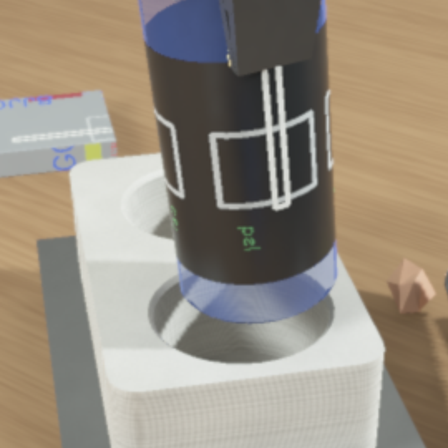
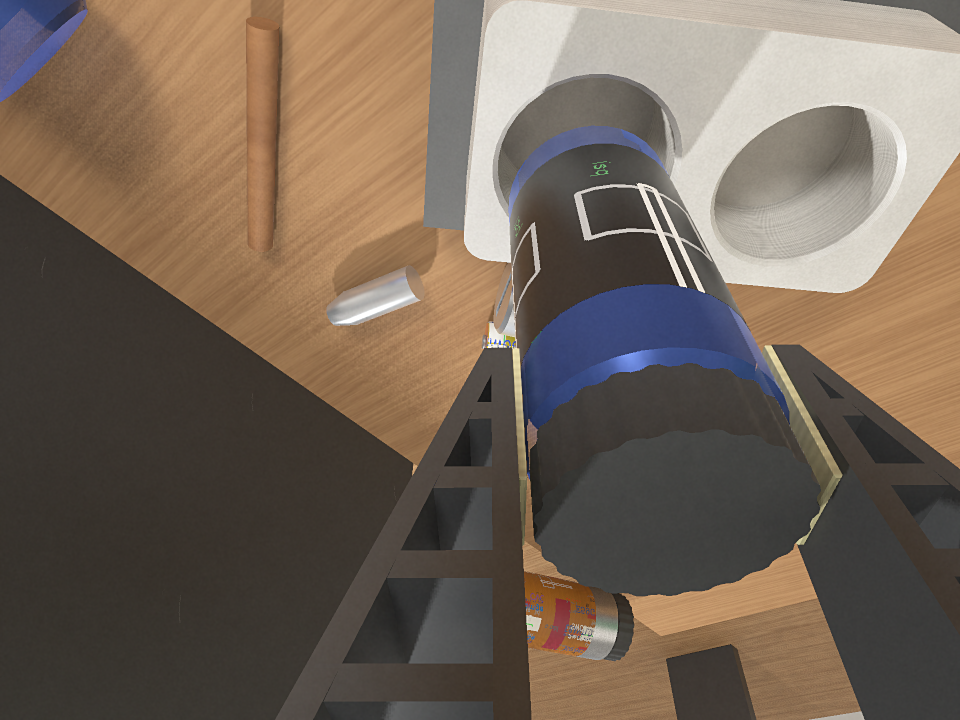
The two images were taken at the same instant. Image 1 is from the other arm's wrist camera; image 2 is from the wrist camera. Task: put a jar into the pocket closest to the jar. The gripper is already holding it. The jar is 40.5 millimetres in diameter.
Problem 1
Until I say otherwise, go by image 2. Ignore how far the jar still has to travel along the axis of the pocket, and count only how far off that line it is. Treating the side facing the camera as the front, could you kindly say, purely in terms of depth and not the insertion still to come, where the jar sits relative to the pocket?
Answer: Behind it
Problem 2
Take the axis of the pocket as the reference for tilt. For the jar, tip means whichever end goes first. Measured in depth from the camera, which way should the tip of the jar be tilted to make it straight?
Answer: Toward the camera
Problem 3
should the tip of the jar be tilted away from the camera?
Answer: no
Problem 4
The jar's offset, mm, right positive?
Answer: -1.5 mm
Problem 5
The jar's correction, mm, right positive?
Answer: 1.5 mm
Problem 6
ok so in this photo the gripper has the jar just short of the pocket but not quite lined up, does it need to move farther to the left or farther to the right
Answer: farther to the right
